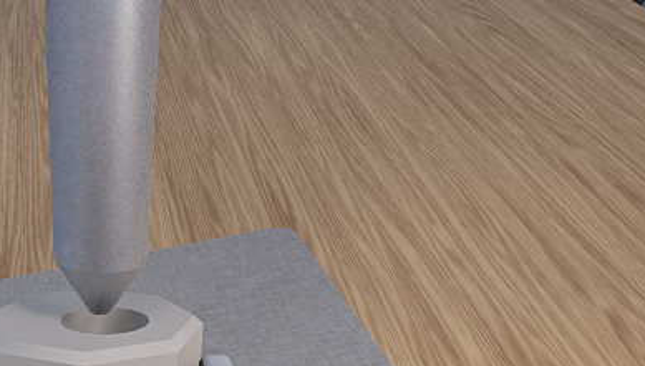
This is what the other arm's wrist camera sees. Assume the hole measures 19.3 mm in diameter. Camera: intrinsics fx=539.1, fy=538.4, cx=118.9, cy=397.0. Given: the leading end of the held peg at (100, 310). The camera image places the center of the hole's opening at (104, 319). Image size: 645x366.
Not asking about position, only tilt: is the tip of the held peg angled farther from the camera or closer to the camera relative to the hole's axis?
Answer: farther

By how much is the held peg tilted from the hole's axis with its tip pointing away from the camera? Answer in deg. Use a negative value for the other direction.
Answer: 5.1

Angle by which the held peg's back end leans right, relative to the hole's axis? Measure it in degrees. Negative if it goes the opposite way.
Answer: 1.3

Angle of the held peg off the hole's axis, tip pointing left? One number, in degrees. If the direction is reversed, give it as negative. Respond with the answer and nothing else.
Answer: 1.3

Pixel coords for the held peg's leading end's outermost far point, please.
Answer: (100, 307)

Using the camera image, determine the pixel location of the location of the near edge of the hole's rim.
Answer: (105, 334)

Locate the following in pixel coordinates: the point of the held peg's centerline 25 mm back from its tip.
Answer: (101, 186)

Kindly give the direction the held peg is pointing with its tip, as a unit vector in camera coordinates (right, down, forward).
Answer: [-0.03, 0.86, 0.51]

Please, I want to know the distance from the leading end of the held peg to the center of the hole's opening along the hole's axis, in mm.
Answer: 3

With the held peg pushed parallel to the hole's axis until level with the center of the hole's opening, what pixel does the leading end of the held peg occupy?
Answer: (100, 322)

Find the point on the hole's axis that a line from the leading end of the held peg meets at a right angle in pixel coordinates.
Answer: (104, 308)
